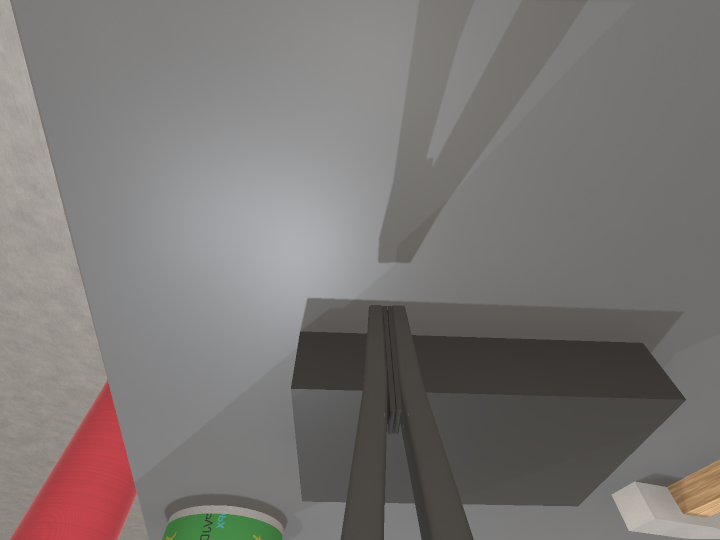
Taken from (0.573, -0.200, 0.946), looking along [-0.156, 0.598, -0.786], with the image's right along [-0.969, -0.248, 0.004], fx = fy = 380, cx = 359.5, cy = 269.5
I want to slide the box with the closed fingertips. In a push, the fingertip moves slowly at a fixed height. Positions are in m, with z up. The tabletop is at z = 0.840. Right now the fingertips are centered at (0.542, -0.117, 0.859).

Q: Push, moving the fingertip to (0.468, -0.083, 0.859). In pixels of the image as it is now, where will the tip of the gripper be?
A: (537, 406)

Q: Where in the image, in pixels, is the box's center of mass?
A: (456, 429)

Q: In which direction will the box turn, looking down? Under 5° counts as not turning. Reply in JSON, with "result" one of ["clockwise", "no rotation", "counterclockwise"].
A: {"result": "clockwise"}
